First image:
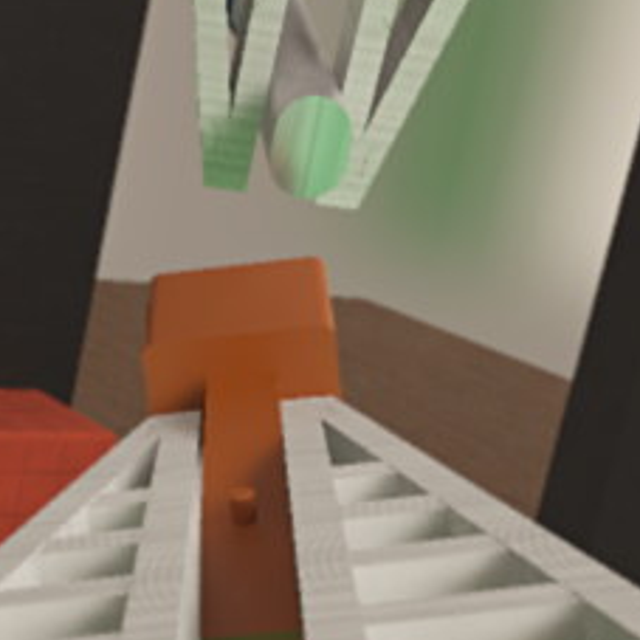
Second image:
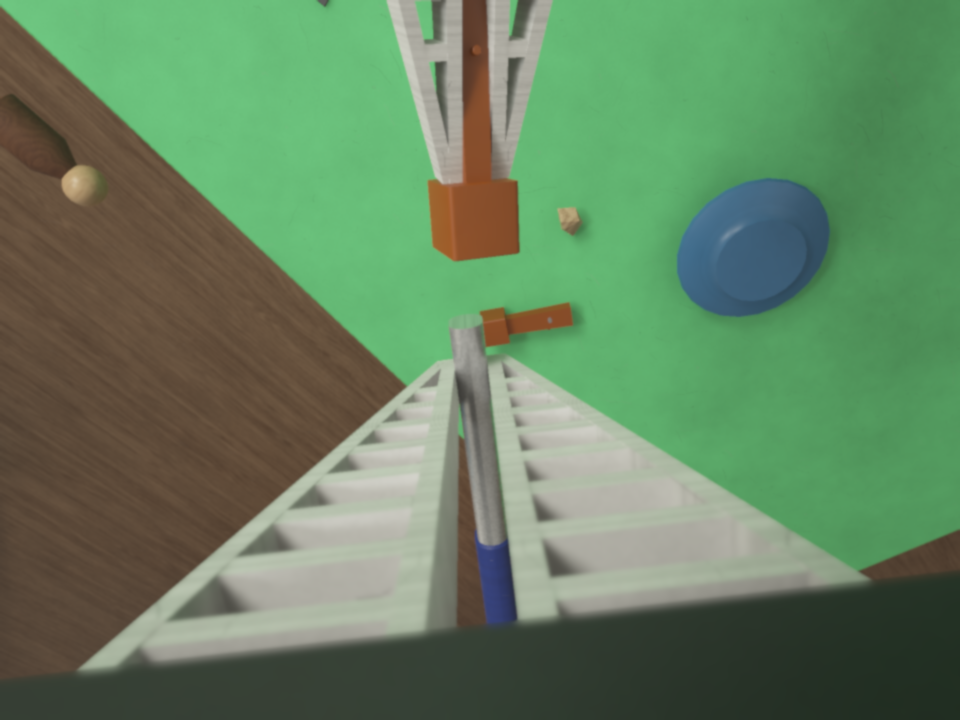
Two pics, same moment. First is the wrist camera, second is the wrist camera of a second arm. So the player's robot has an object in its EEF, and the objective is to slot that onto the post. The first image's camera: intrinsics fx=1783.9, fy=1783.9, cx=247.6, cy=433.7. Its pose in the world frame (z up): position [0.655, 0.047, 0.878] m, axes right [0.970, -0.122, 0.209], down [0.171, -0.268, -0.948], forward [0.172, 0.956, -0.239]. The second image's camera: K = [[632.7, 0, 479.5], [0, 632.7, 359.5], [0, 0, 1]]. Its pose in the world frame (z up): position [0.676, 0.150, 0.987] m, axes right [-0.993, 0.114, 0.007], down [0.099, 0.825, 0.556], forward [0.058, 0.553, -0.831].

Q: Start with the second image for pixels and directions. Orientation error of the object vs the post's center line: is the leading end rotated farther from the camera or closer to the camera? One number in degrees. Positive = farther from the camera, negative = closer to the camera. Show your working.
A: Leading end at (474, 250)
50 mm back along its center line: (462, 18)
If it were straight, that would be at (447, 20)
The difference has a component of 0.2 px closer to the camera
At about 0.67 px/mm, that's 0.2 / 0.67 = 0.3 mm
Its tail end leans asin(0.3 / 50) = 0° that way
So: 0
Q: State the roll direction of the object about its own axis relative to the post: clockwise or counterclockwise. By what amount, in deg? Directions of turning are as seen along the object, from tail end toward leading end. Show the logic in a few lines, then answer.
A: Across its leading end, its midline runs from (441, 254) to (506, 246)
Matched to the post, that would run from (440, 252) to (508, 248)
So it's rolled about 17° counterclockwise
So: counterclockwise, 17°
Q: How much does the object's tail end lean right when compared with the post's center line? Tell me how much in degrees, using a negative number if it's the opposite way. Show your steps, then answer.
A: Leading end at (474, 250)
50 mm back along its center line: (462, 18)
If it were straight, that would be at (447, 20)
The difference has a component of 14.8 px right
At about 4.67 px/mm, that's 14.8 / 4.67 = 3.2 mm
Its tail end leans asin(3.2 / 50) = 4° that way, so its leading end points left
So: 4
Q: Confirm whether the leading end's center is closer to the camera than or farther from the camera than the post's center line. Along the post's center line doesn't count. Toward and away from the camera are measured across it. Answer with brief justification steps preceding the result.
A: The second image: leading end at (474, 250), post at (465, 321)
The first image: leading end at (247, 357), post at (310, 148)
Let g be the gap along the axis, d the offset away from the second image's camera, and s the offset to the right in the second image
s ≈ 4.2 mm
In the second image it looks 16.8 mm out along the axis: 0.95 g + 0.3 d = 16.8
In the first image it looks 17.0 mm out along the axis: 0.34 g + 0.83 d - 0.44 s = 17.0
Solving: g = 12.1 mm, d = 17.8 mm
So: farther
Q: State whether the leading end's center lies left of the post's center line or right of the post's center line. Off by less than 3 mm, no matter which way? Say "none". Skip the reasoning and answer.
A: right
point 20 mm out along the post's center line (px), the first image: (334, 221)
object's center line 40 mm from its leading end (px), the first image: (254, 575)
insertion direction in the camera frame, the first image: [-0.07, -0.46, 0.88]
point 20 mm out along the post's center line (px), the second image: (453, 232)
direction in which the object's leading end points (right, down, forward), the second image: [0.05, 0.93, 0.37]
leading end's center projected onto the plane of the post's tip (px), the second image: (480, 297)
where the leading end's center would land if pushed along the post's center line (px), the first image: (238, 307)
